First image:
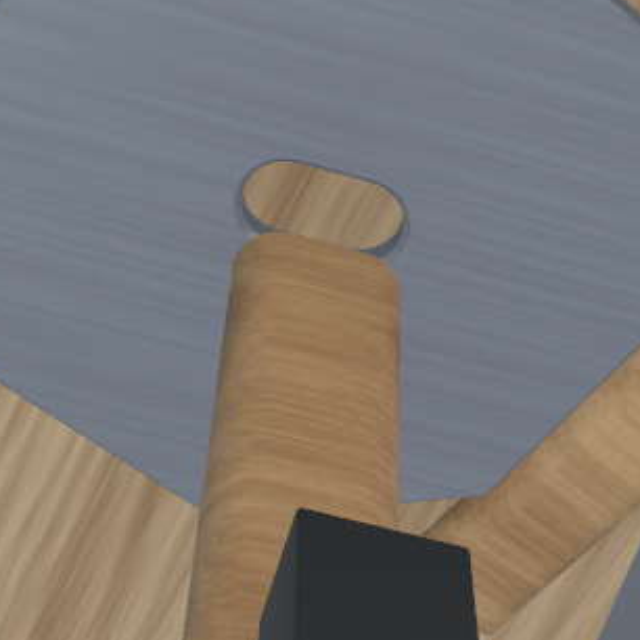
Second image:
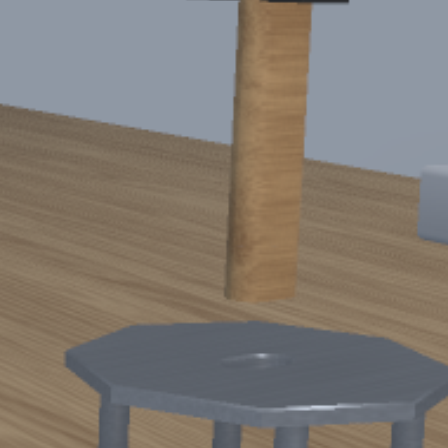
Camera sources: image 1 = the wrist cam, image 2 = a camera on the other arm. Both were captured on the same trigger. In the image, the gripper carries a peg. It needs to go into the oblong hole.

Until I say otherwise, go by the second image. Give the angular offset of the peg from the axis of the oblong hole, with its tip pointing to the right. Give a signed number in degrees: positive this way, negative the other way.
0

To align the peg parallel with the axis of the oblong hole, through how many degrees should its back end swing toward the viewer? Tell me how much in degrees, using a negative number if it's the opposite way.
0
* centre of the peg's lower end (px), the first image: [316, 283]
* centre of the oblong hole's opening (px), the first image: [322, 216]
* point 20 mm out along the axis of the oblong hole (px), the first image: [312, 349]
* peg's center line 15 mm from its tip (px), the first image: [308, 390]
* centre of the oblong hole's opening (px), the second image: [256, 361]
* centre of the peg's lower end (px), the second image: [260, 296]
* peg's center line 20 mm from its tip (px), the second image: [266, 172]
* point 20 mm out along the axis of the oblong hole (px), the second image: [262, 238]
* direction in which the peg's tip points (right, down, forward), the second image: [-0.03, 0.99, 0.15]
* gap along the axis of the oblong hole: 11 mm
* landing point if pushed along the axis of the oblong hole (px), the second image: [257, 361]
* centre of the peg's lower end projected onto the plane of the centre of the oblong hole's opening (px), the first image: [321, 215]

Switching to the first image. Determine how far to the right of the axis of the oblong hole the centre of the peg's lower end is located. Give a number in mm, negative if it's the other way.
0

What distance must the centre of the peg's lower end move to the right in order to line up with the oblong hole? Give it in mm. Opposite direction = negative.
0
